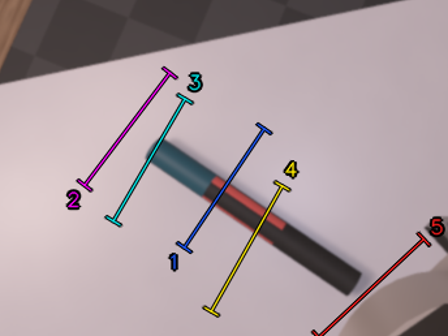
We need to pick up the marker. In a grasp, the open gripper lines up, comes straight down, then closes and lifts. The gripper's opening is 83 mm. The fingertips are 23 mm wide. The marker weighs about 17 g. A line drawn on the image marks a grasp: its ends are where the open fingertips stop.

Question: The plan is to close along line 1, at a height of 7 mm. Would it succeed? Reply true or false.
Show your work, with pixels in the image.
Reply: Open fingertips: (184, 247) and (264, 128)
Way in: clear.
The fingers overlap it by 9 mm from their tips.
Width at the pads: 16 mm
Once gripped, the pads press on it head-on.
Weight: about 17 g
Center of mass: (252, 215), 25 mm horizontally from the middle of where it's gripped
The pads can hold that.
Answer: true
